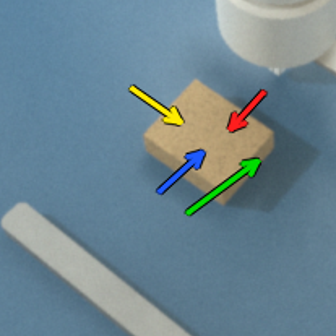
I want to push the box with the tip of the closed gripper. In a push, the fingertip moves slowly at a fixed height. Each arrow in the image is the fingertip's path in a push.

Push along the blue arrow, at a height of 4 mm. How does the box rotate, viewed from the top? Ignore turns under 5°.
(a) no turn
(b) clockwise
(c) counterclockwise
a
